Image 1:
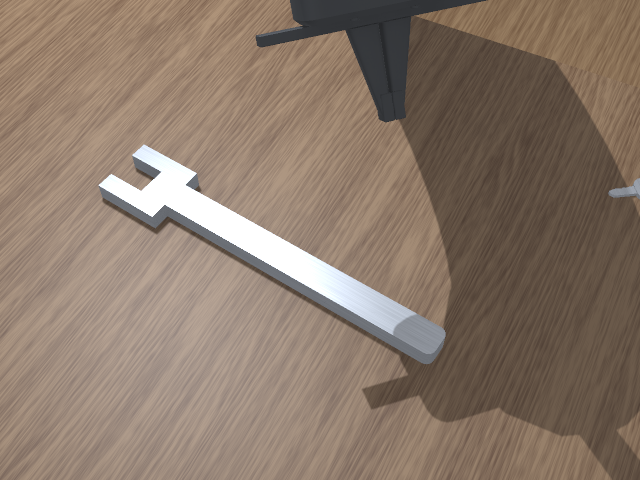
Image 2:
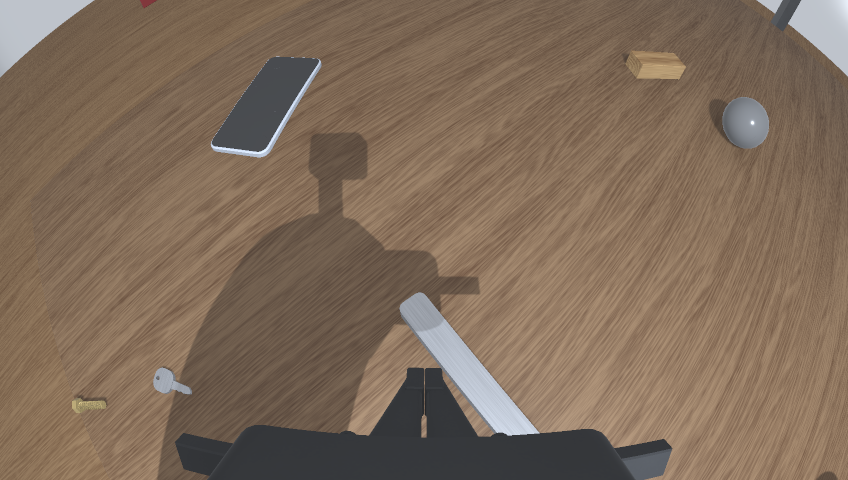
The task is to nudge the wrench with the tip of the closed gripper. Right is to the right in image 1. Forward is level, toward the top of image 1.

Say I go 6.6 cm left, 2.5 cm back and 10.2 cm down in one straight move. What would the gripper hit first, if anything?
Nothing
